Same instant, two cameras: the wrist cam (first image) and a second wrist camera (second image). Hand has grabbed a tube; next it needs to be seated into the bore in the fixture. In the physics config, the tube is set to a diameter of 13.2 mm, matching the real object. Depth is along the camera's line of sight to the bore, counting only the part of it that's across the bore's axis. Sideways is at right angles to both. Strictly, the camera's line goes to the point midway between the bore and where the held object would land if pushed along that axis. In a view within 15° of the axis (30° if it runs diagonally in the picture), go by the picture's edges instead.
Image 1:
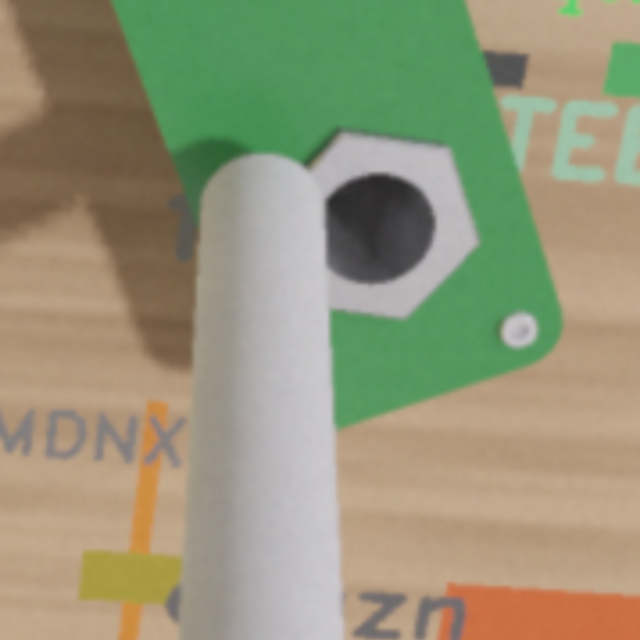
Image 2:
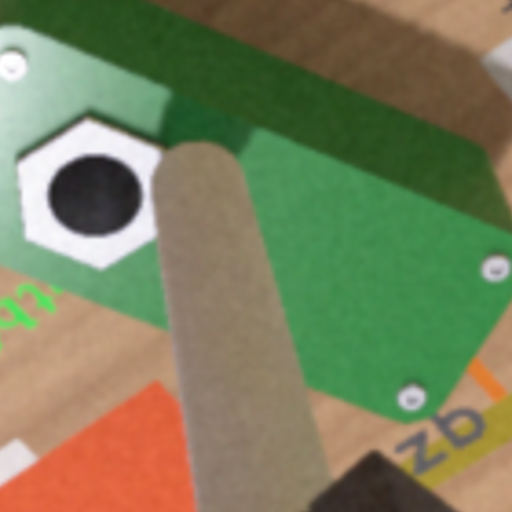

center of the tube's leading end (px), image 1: (262, 208)
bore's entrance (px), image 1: (374, 229)
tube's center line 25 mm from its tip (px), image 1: (261, 330)
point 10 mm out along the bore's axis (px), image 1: (389, 267)
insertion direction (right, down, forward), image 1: [-0.01, -0.40, 0.92]
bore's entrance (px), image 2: (95, 196)
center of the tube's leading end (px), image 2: (197, 187)
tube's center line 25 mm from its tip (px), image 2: (213, 260)
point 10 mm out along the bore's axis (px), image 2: (95, 232)
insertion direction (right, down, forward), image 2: [-0.01, -0.40, 0.92]
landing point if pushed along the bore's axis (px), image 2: (194, 162)
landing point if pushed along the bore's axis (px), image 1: (254, 182)
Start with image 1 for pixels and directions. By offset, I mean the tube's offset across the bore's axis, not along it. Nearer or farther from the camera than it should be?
nearer
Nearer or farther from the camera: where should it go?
farther
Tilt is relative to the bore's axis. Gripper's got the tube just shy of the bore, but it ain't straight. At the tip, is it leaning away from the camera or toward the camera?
Toward
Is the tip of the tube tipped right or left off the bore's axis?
right
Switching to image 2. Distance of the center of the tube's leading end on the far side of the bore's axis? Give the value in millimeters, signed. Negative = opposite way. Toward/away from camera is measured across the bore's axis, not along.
-4.5
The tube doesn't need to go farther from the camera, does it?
Yes, it does.
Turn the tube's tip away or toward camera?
toward
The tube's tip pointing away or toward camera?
away
